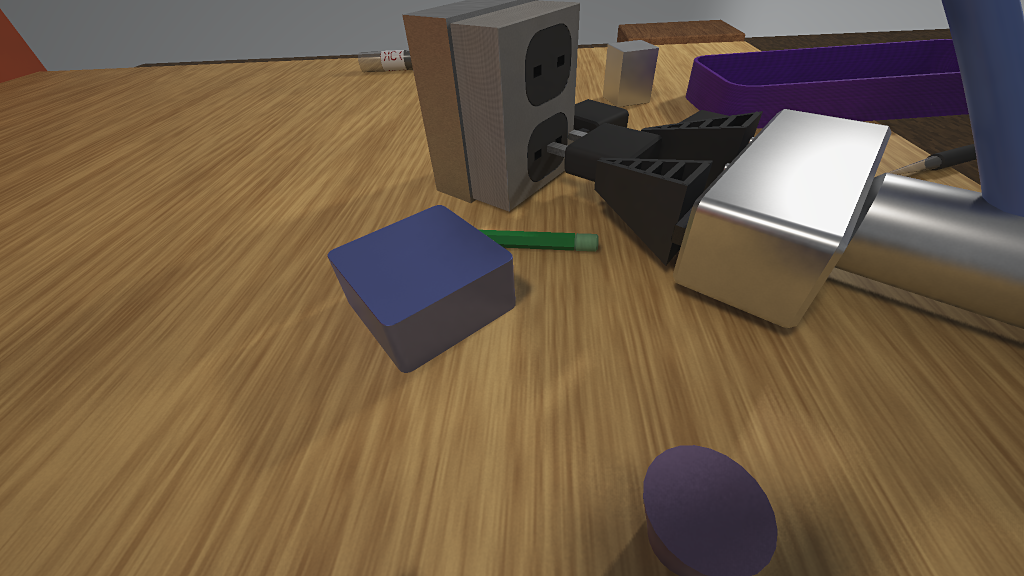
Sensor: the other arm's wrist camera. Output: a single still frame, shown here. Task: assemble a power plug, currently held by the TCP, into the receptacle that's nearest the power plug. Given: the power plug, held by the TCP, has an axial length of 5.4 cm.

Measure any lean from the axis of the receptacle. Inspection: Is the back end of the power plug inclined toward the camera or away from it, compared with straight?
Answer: The back end is inclined 2° toward the camera.

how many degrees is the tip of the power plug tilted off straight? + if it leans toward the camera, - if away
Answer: -2°

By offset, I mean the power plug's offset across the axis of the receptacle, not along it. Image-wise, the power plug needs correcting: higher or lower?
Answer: Lower

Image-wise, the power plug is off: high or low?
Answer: High

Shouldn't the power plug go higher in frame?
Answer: No

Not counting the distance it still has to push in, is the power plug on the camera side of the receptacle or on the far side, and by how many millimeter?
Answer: On the far side, 7.3 mm.

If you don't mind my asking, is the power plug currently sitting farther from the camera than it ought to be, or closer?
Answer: farther

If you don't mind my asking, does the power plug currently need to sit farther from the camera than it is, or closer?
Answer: closer
